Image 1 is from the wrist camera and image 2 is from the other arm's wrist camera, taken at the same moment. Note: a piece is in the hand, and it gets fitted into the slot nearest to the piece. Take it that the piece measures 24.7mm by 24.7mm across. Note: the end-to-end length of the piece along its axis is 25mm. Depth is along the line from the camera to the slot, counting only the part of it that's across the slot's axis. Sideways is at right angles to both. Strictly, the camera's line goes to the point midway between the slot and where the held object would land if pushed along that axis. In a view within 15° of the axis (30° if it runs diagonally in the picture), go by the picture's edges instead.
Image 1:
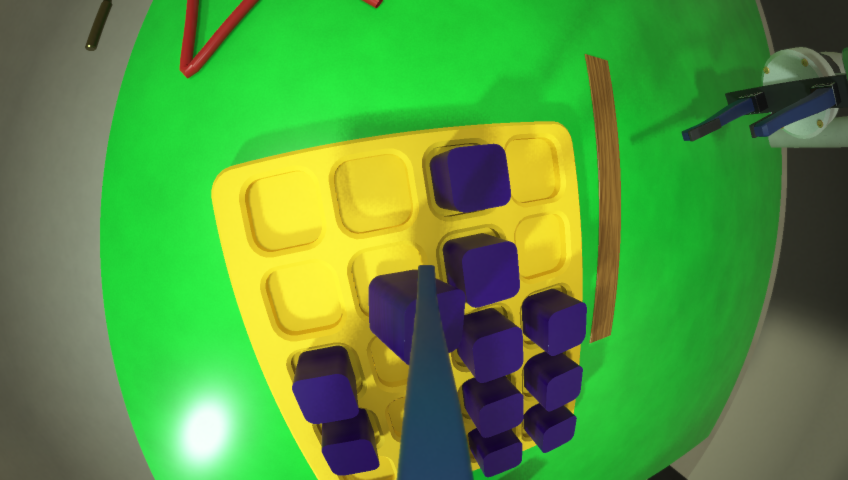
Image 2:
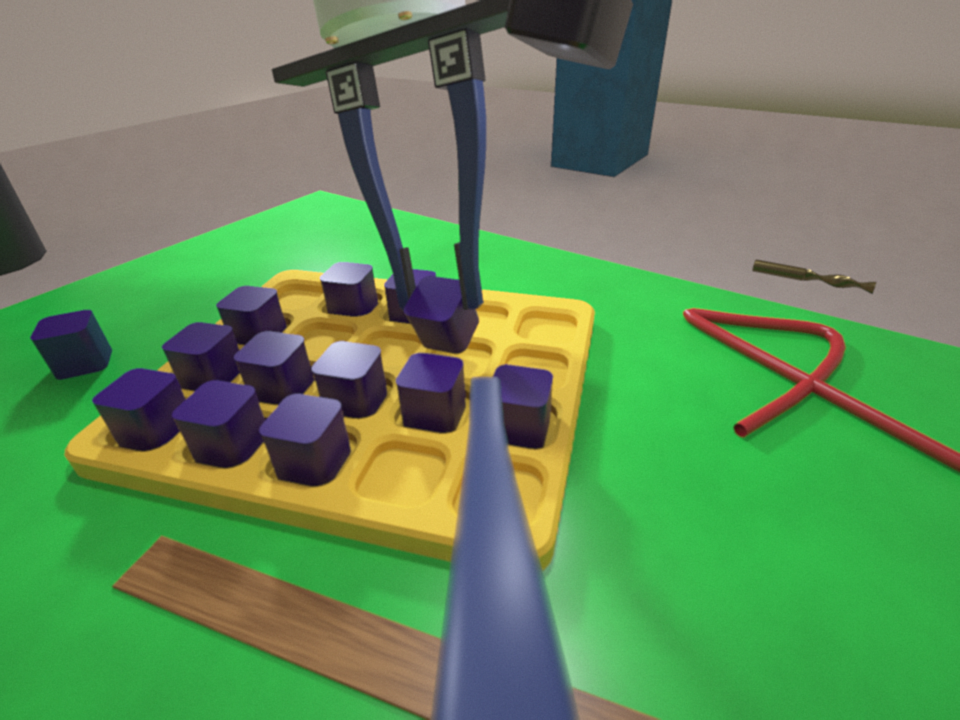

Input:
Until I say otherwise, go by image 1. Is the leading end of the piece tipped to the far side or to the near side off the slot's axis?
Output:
Near side
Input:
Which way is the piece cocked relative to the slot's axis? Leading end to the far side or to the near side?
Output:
Near side
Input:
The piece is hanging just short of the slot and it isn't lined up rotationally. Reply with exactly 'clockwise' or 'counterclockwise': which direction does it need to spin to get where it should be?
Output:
counterclockwise
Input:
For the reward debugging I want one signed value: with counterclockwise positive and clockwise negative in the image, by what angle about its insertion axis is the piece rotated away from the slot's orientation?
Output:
-10°
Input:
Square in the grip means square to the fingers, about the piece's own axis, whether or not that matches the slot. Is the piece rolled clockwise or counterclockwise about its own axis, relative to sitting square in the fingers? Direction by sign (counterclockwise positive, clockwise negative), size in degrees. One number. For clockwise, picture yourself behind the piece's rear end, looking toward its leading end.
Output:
-6
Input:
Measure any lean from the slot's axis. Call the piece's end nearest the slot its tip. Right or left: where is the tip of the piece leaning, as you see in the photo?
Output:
left
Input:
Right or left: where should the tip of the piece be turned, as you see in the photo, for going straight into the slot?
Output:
right
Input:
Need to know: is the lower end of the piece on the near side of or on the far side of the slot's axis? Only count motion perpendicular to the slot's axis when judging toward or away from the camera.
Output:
Far side
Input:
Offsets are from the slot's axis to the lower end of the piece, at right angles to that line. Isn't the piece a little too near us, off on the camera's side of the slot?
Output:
No
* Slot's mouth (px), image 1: [391, 284]
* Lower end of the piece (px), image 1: [397, 302]
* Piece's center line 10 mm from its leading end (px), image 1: [411, 311]
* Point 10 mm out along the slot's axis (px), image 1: [394, 291]
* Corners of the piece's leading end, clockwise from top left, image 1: [368, 277], [424, 267], [421, 322], [369, 336]
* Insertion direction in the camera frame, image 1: [-0.24, -0.15, 0.96]
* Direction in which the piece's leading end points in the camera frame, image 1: [-0.58, -0.19, 0.79]
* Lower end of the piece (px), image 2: [450, 331]
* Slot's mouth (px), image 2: [458, 354]
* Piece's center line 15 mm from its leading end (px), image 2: [441, 311]
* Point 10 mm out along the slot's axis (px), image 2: [457, 338]
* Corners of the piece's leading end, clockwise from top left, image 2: [439, 308], [482, 316], [463, 356], [418, 347]
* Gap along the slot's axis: 13.2 mm
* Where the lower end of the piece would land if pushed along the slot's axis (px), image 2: [452, 353]
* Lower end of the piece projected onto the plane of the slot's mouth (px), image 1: [392, 291]
